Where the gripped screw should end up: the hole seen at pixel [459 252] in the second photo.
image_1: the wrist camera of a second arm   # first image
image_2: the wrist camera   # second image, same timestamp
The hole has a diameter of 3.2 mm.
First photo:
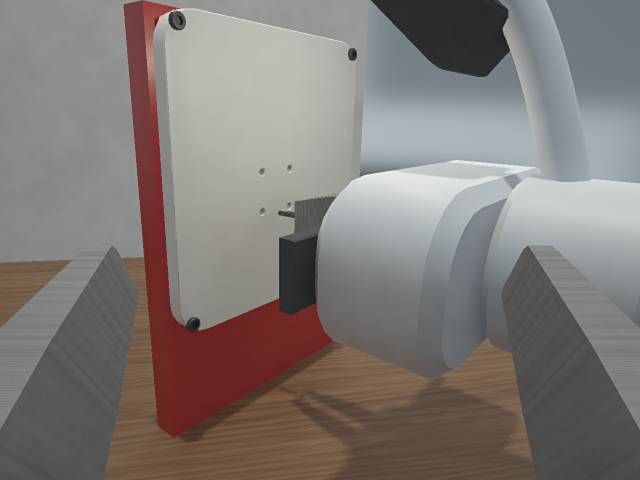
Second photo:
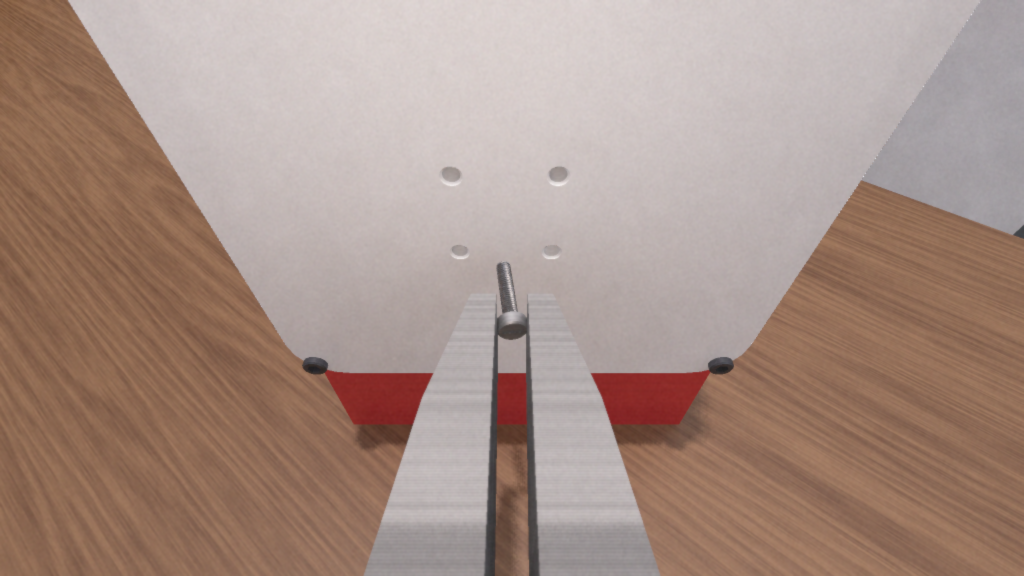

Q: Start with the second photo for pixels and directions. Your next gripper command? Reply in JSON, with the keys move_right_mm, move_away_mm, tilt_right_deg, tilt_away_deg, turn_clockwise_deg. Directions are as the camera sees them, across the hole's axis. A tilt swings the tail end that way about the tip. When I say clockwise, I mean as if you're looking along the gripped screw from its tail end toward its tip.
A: {"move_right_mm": -9.0, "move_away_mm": -0.5, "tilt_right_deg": -7, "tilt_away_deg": 1, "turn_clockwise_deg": 0}
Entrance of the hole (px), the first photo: (262, 211)
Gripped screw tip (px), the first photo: (279, 212)
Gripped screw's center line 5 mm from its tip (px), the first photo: (287, 213)
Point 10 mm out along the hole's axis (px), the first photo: (277, 215)
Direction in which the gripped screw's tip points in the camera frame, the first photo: [-0.85, -0.17, 0.50]
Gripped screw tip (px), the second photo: (503, 265)
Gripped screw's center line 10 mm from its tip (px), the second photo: (508, 303)
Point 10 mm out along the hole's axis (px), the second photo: (456, 289)
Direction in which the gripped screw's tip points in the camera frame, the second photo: [-0.12, -0.76, 0.64]
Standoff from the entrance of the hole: 2.6 mm
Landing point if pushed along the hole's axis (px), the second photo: (503, 256)
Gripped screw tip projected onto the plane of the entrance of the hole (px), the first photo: (275, 211)
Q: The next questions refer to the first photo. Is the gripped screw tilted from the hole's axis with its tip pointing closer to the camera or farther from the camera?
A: Closer
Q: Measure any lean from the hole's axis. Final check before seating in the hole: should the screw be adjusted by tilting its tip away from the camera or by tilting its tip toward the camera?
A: It should be adjusted by tilting its tip 7° away from the camera.
